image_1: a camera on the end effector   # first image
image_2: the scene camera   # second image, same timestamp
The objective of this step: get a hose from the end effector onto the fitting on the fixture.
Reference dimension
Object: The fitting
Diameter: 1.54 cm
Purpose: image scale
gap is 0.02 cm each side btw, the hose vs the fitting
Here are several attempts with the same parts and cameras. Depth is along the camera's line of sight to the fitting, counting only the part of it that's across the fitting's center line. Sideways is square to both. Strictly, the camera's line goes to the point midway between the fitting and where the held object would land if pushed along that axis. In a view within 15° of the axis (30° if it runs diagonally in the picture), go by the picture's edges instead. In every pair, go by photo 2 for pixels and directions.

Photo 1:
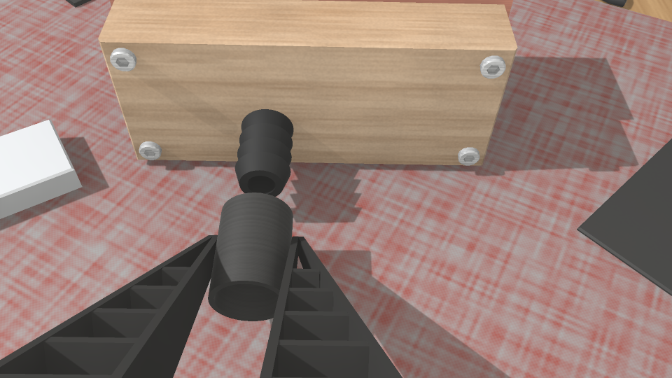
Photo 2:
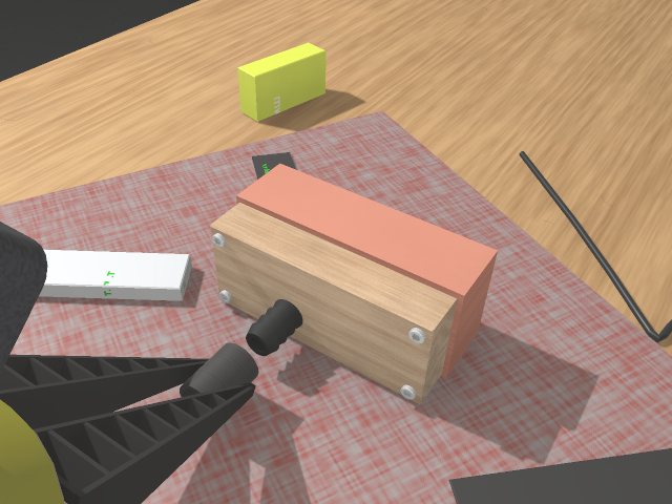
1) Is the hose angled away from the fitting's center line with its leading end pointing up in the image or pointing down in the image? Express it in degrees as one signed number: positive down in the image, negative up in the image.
0
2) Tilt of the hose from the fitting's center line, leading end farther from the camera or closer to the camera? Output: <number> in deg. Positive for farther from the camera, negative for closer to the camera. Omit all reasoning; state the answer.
0
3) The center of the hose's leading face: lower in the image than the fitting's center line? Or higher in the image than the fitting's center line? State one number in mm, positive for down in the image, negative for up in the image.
0
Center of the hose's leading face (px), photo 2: [241, 360]
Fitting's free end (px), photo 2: [257, 344]

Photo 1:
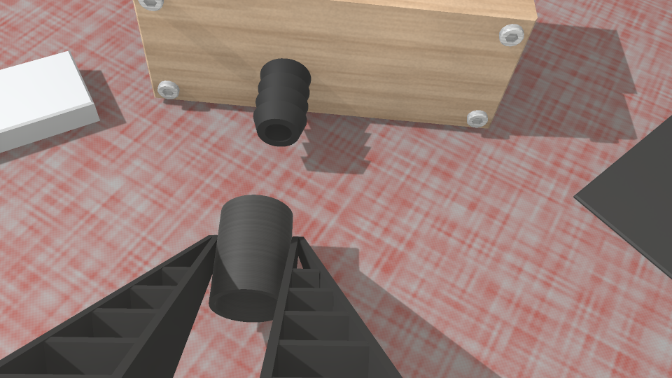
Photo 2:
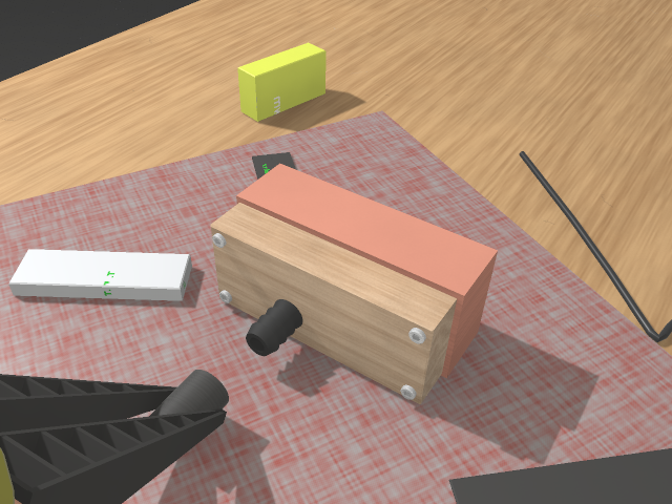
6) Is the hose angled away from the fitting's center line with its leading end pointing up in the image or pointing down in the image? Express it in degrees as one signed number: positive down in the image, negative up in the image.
-2
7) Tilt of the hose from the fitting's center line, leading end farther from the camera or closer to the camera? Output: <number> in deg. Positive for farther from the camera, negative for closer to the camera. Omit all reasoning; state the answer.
1
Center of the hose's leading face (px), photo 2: [210, 386]
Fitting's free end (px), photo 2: [257, 344]

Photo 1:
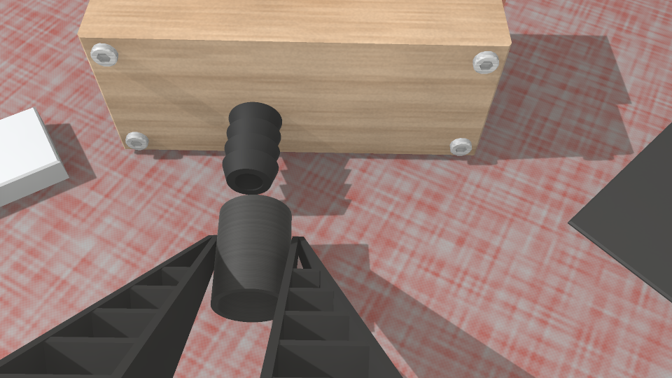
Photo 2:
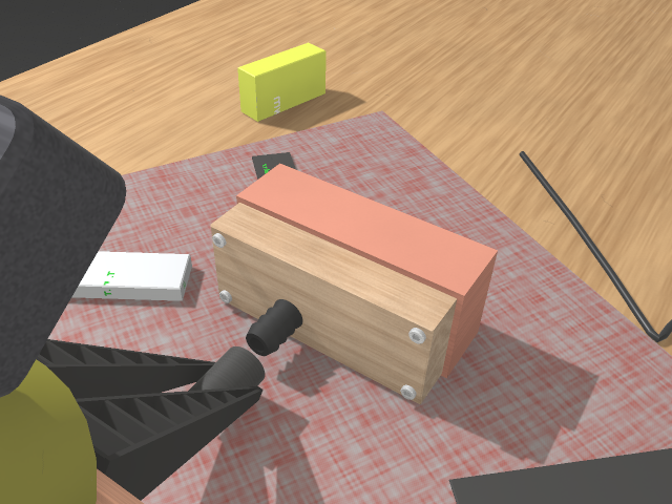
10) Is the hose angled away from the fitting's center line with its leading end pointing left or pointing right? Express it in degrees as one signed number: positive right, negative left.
-1
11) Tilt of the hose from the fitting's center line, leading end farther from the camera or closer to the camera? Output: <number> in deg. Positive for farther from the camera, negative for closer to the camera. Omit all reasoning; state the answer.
1
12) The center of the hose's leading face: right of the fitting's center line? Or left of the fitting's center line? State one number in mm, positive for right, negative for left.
3
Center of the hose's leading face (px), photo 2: [246, 363]
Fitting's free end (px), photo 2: [257, 344]

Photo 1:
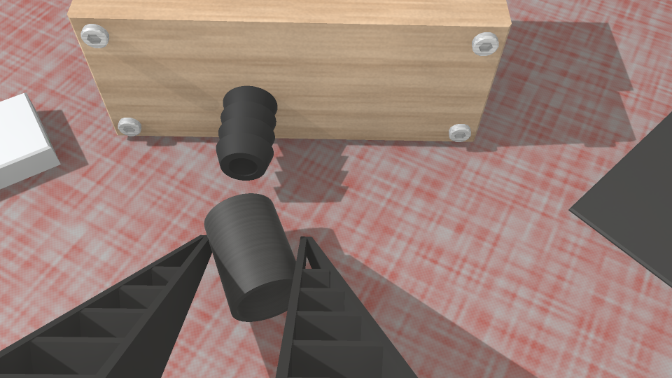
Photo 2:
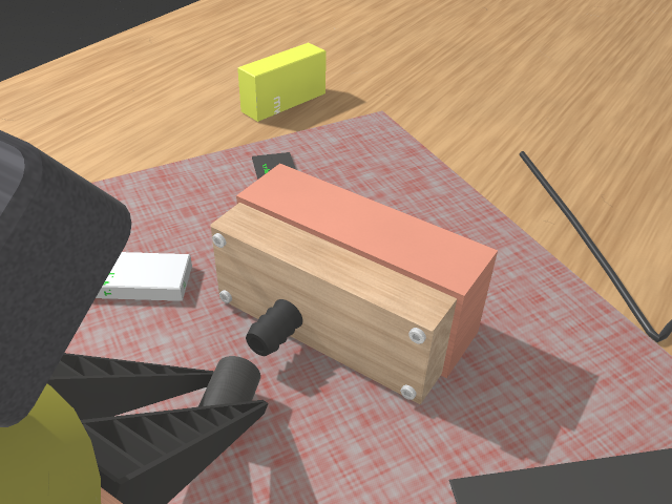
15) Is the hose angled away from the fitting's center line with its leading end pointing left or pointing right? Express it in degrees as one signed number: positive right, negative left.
-18
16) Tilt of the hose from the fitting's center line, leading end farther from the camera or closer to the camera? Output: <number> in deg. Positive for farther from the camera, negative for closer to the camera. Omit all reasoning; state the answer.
12
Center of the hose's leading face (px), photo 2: [239, 371]
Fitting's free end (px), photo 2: [257, 344]

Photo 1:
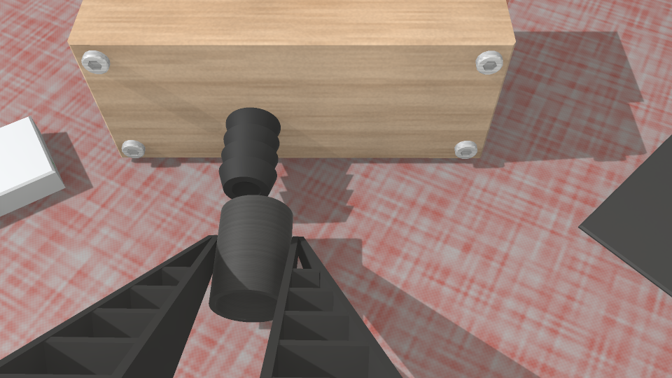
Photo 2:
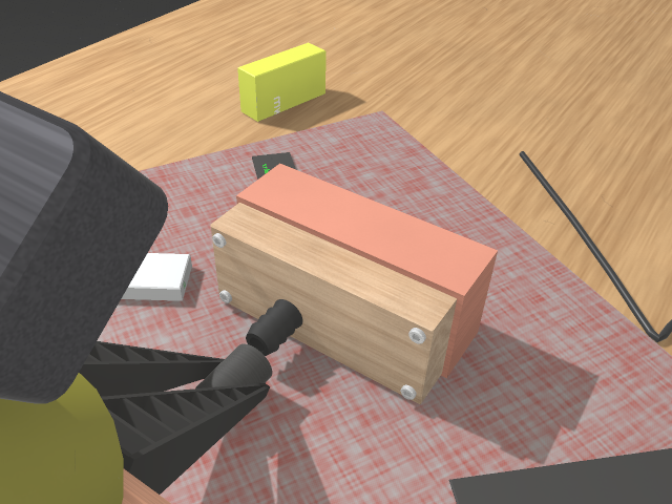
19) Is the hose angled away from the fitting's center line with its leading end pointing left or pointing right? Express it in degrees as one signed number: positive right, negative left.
0
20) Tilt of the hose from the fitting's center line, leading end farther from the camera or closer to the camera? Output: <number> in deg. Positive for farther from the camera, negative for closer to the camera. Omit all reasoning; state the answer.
0
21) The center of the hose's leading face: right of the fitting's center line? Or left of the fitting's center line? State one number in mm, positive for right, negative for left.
4
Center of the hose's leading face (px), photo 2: [254, 361]
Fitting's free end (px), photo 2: [257, 344]

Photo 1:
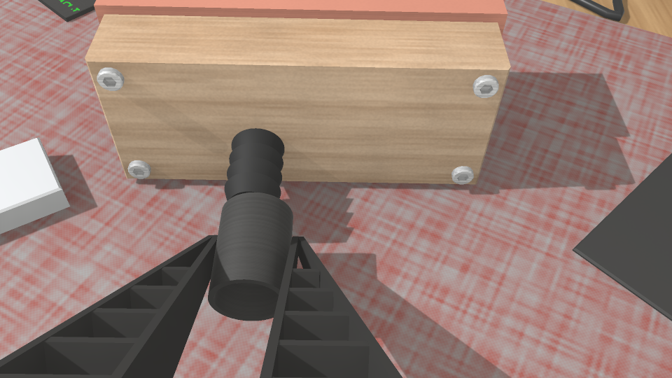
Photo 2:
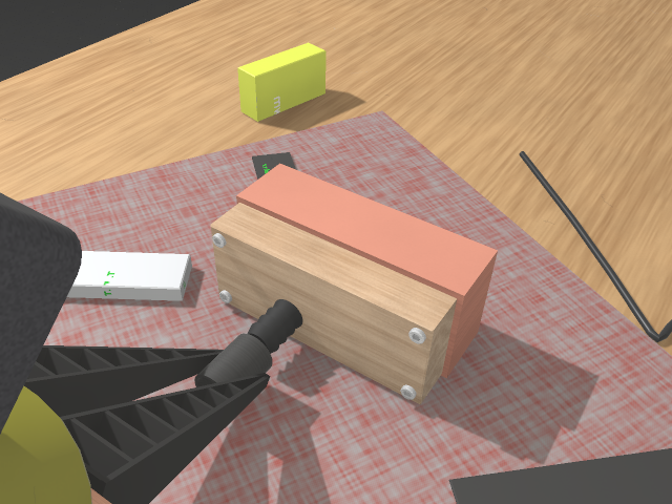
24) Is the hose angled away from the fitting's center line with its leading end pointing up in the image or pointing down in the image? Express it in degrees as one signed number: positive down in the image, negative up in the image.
0
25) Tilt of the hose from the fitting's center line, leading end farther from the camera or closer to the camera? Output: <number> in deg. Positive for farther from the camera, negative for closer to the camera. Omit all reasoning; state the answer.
0
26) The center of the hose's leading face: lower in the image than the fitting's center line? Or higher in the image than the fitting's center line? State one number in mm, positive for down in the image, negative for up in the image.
1
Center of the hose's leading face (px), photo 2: [255, 351]
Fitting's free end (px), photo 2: [257, 344]
